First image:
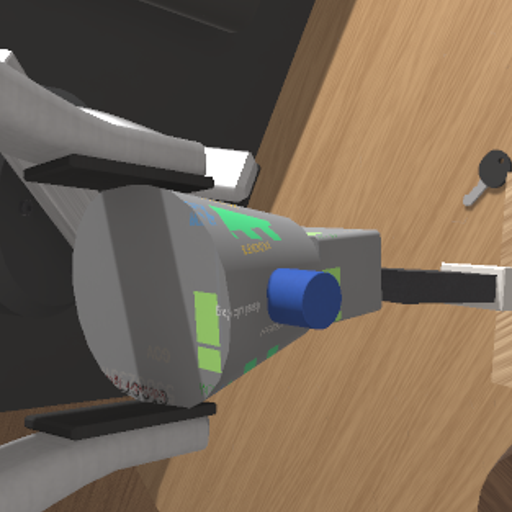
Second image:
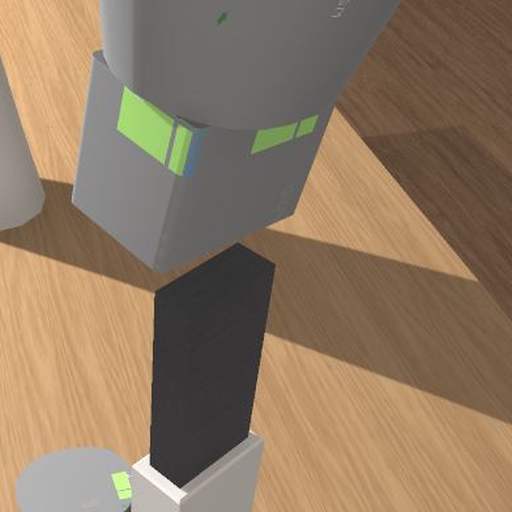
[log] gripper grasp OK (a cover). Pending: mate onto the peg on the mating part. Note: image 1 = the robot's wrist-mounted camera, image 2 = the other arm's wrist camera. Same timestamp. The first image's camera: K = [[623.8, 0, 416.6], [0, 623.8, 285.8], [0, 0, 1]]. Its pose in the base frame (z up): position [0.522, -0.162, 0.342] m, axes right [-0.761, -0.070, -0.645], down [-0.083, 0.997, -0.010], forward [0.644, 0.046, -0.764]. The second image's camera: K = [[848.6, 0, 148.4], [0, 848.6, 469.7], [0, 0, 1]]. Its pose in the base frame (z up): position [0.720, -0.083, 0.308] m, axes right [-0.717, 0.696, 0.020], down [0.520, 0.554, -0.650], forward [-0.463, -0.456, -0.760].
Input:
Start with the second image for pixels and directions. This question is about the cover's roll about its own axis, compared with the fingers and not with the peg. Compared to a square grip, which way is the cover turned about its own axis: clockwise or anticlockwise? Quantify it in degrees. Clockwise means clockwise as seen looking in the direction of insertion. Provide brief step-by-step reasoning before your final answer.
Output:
Across its leading end, its midline runs from [143, 174] to [232, 243]
Square in the fingers, that would run from [138, 176] to [237, 241]
So it's rolled about 6° clockwise
So: 6 degrees clockwise
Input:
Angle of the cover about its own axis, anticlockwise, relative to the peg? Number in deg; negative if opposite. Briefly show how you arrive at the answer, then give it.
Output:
Across its leading end, its midline runs from [143, 174] to [232, 243]
Matched to the peg, that would run from [142, 174] to [232, 243]
So it's rolled about 0°
So: 0
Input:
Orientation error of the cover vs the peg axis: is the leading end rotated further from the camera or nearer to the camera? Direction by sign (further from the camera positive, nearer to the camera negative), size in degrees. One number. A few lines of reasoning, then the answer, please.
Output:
If it were straight, the cover would be seen about 58° from end-on
It's seen about 58° from end-on
Its tail end leans 58 - 58 = 0°
So: 0
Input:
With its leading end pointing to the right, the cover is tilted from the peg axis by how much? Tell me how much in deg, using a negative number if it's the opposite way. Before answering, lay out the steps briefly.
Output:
Leading end at [186, 208]
20 mm back along its center line: [221, 76]
If it were straight, that would be at [194, 72]
The difference has a component of 27.1 px to the right
At about 7.7 px/mm, that's 27.1 / 7.7 = 3.5 mm
Its tail end leans asin(3.5 / 20) = 10° that way, so its leading end points to the left
So: -10
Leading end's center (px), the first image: [333, 266]
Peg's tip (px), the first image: [376, 284]
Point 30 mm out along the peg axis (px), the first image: [283, 282]
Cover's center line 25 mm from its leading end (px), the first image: [255, 279]
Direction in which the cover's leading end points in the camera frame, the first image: [0.56, -0.13, 0.82]
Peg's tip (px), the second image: [216, 277]
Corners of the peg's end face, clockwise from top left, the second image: [154, 291], [237, 242], [275, 264], [192, 316]
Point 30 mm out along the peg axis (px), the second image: [234, 90]
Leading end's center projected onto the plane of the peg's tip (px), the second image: [182, 275]
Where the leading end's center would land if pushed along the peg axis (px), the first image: [367, 268]
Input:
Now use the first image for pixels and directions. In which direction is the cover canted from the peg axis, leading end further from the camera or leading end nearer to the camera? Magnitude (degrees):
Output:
6 degrees further
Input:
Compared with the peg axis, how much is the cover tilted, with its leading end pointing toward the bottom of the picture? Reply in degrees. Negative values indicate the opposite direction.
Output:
-8
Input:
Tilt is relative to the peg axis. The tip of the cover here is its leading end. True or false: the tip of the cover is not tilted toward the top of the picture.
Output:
False
